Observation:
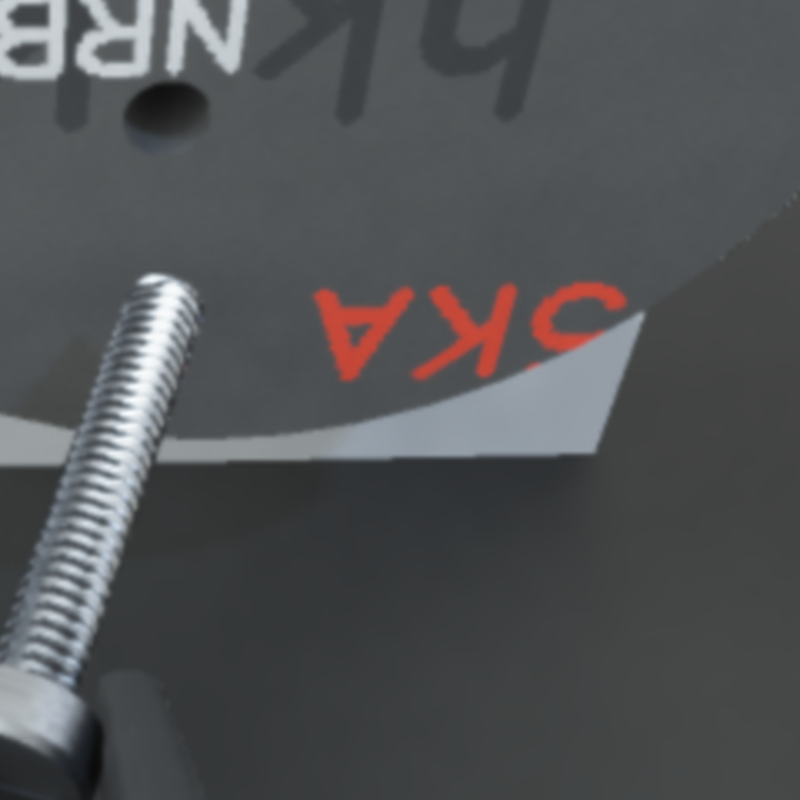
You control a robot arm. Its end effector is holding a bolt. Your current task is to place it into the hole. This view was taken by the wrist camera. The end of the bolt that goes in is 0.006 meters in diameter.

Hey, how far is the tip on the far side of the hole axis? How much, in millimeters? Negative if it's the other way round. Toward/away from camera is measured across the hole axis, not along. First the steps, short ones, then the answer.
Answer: Tip at (166, 302), hole at (167, 118)
Gap along the axis ≈ 4.8 mm
Pushed straight in, it lands at (159, 262)
Its miss has a component of 139.2 px farther from the camera
Scale that way ≈ 10.56 px/mm
Offset = 139.2 / 10.56 = 13.2 mm
=> 13.2

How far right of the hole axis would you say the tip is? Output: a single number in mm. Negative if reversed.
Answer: -2.6

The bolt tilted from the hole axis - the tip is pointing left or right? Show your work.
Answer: Tip at (166, 302)
30 mm back along its center line: (59, 604)
If it were straight, that would be at (224, 610)
The difference has a component of 161.1 px left
At about 15.83 px/mm, that's 161.1 / 15.83 = 10.2 mm
Its rear end leans asin(10.2 / 30) = 20° that way, so its tip points right
=> right

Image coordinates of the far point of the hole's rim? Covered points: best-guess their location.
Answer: (173, 154)

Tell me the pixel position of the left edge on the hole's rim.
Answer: (123, 128)

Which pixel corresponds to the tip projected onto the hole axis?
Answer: (175, 156)
